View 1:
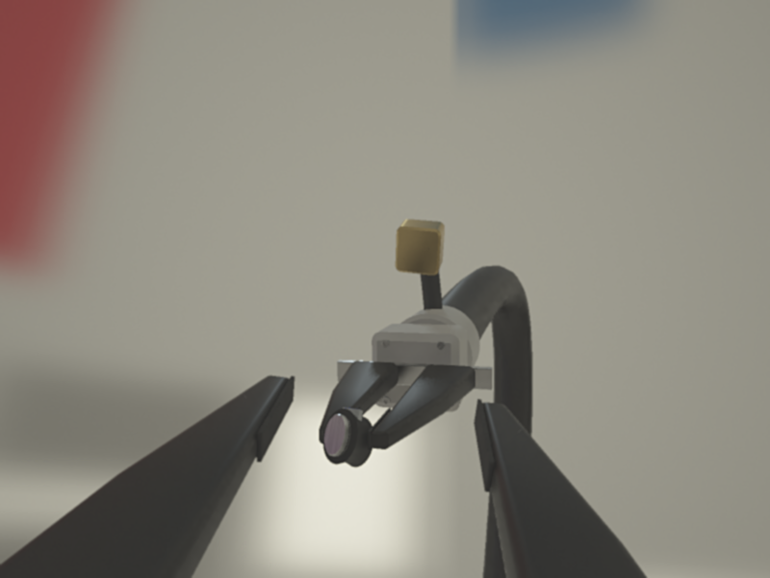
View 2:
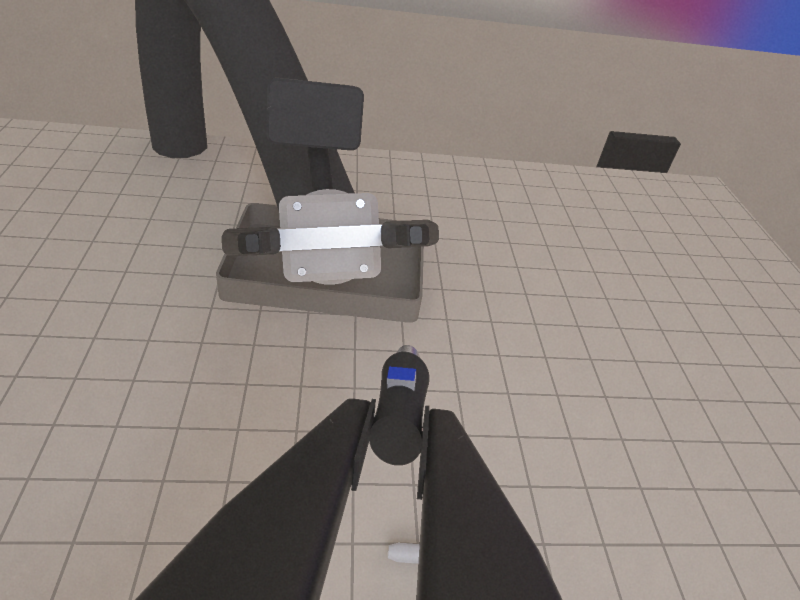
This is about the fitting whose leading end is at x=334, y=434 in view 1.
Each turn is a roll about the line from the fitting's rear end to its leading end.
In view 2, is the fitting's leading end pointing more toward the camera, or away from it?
Away

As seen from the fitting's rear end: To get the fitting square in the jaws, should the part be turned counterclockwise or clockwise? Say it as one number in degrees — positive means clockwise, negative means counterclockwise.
3
